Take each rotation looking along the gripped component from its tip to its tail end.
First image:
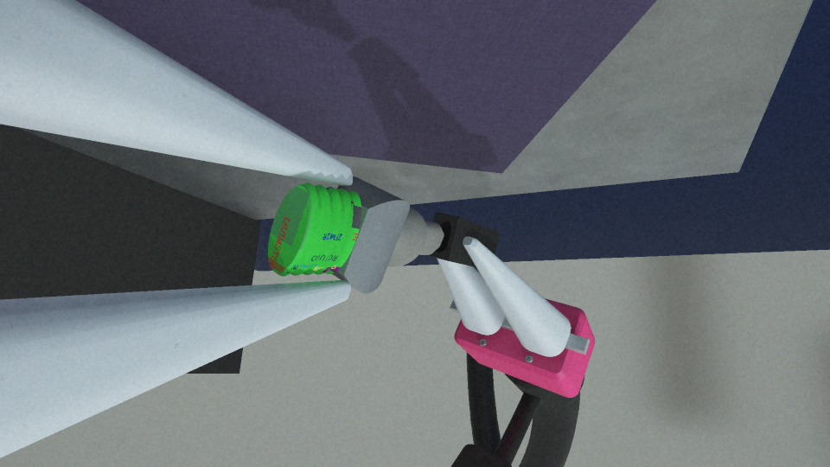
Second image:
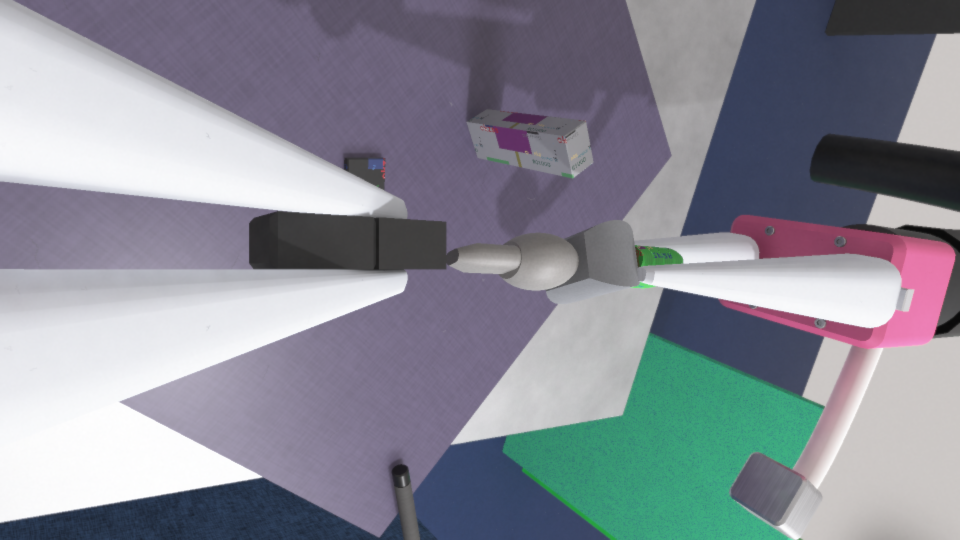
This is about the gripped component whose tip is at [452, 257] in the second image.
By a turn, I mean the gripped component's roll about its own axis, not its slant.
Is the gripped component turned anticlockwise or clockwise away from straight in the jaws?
anticlockwise
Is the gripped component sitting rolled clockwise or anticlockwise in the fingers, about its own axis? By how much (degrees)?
anticlockwise, 24 degrees
